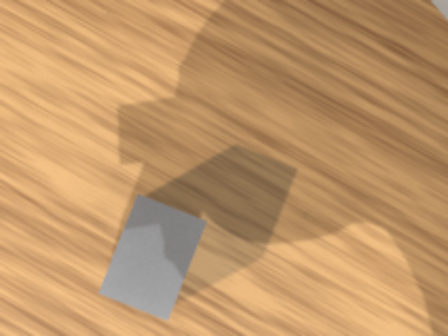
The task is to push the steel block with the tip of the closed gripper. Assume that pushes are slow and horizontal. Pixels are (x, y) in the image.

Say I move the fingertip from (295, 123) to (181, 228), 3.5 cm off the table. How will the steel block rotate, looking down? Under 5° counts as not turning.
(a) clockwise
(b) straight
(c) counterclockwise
b
